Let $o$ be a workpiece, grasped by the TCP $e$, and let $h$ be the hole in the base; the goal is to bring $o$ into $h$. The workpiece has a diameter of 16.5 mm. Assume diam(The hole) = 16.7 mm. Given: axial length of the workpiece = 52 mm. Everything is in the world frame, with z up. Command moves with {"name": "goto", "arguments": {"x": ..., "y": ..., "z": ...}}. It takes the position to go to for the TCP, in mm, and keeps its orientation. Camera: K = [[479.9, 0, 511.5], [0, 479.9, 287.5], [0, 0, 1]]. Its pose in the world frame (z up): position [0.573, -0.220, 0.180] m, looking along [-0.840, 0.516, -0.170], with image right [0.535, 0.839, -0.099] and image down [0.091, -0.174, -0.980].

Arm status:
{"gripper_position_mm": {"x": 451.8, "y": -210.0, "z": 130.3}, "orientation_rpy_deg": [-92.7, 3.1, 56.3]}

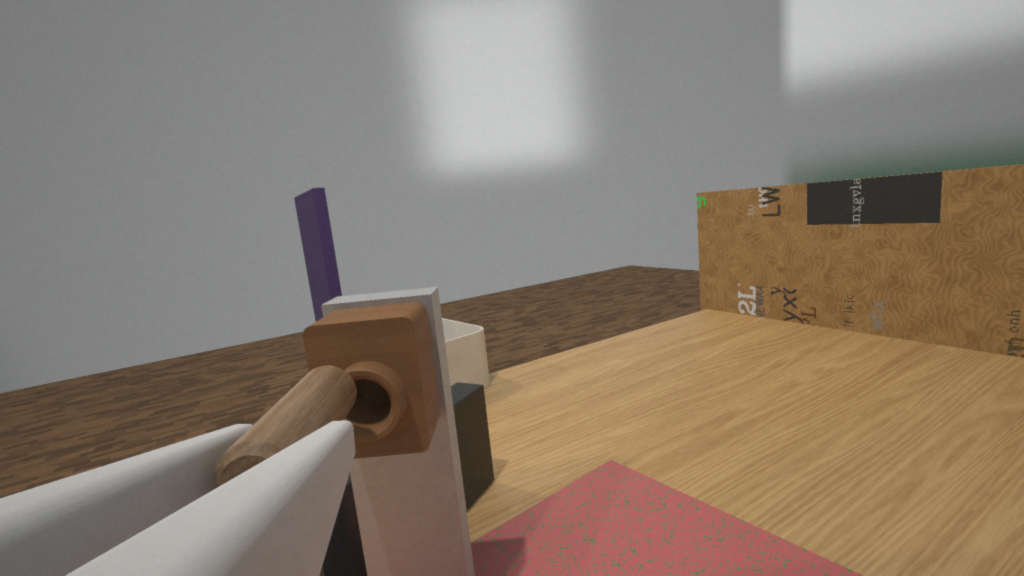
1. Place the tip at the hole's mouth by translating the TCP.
{"name": "goto", "arguments": {"x": 453.2, "y": -201.7, "z": 122.6}}
